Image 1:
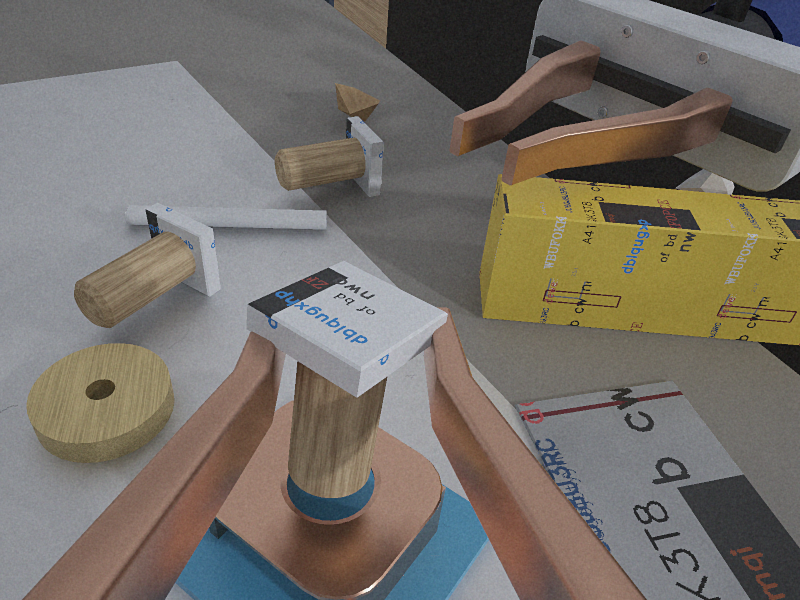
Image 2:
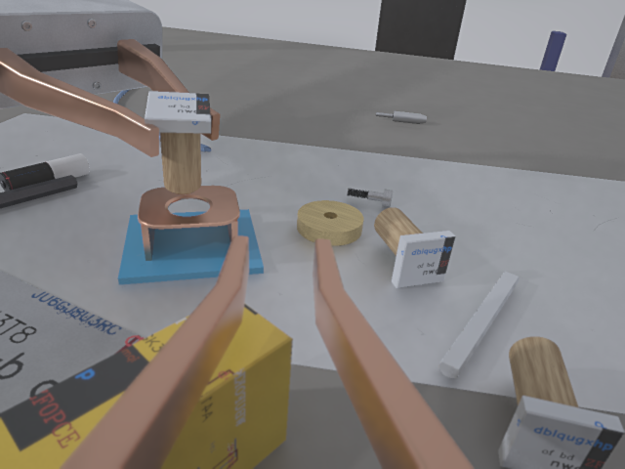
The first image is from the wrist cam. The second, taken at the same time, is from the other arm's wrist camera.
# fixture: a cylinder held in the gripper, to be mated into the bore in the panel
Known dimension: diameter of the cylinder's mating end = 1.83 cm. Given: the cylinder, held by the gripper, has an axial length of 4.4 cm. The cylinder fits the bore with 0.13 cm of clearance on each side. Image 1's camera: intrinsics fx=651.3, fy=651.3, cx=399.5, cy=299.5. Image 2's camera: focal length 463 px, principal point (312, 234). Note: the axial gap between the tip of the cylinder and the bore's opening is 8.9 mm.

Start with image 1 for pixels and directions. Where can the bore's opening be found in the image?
(331, 479)

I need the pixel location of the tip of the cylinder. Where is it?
(328, 472)

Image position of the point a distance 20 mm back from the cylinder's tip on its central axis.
(337, 403)

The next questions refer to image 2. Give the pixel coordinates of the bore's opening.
(189, 205)

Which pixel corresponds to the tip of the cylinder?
(183, 186)

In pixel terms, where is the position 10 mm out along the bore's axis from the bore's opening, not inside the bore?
(187, 187)

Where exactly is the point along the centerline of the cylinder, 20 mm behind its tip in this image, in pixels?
(181, 152)

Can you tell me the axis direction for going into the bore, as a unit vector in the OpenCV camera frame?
[-0.07, 0.86, 0.51]

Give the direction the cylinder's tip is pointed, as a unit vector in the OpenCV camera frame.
[-0.14, 0.76, 0.64]

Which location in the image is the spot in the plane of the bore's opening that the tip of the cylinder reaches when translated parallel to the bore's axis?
(184, 202)

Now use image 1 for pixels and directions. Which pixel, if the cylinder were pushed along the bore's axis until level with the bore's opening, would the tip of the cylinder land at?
(328, 495)

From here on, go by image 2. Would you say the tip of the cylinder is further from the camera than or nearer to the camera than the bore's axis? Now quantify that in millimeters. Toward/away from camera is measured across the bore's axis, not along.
3.8 mm further

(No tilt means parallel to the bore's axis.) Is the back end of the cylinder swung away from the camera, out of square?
No

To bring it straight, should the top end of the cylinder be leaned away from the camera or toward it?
Lean it 10.0 degrees away from the camera.

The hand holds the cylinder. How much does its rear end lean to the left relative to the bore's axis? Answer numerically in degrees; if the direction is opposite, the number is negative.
-1.2

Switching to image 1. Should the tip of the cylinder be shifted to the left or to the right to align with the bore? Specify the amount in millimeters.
0.6 mm right
